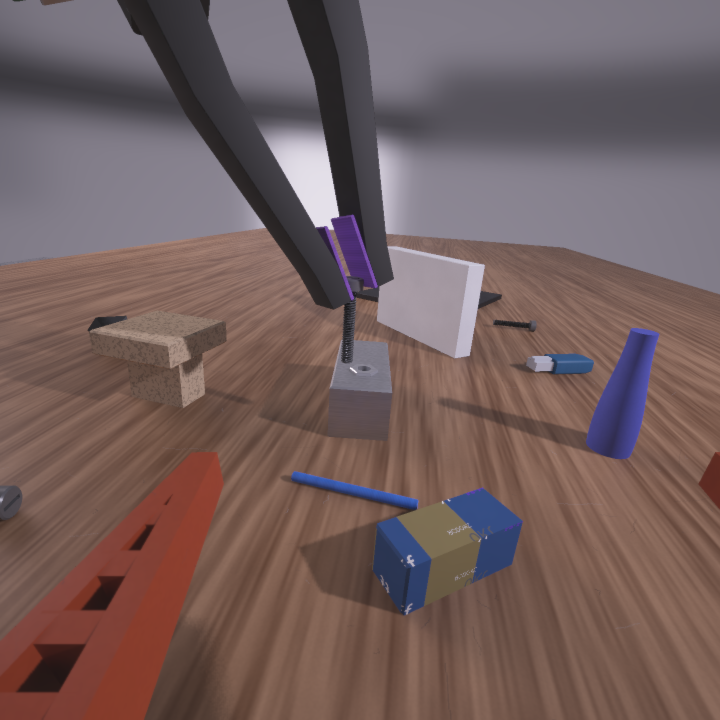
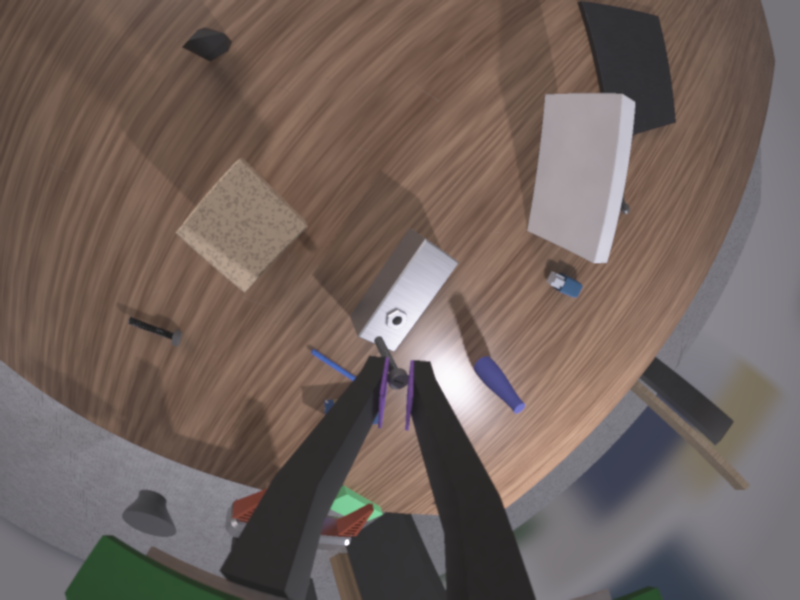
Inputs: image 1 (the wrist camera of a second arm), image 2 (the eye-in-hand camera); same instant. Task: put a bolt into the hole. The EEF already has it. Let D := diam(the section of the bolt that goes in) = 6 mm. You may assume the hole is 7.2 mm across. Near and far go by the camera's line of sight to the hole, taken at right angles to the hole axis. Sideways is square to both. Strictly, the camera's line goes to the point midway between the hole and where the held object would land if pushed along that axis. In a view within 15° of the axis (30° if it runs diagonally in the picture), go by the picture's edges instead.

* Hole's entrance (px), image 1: (363, 368)
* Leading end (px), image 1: (346, 361)
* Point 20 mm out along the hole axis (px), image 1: (366, 332)
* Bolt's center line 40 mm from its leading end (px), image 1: (351, 279)
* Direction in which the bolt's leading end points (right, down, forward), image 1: [-0.07, 0.93, 0.35]
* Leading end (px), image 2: (378, 339)
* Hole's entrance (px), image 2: (397, 320)
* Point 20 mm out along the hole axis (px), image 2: (408, 337)
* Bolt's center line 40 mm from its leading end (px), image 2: (399, 381)
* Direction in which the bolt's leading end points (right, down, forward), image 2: [-0.33, -0.45, 0.83]
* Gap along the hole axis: 8.5 mm
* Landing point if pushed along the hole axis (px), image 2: (374, 332)
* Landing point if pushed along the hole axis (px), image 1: (345, 377)
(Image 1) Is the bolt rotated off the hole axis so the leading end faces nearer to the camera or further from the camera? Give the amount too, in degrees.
0°
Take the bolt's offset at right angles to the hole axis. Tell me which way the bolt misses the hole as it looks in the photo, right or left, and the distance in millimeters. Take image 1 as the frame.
Left, 9.0 millimeters
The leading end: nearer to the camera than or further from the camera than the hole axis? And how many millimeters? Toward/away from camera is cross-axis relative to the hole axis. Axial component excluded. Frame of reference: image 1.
Nearer, 13.6 mm
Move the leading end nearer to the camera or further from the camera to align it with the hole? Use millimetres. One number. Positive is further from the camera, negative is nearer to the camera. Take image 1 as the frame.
+13.6
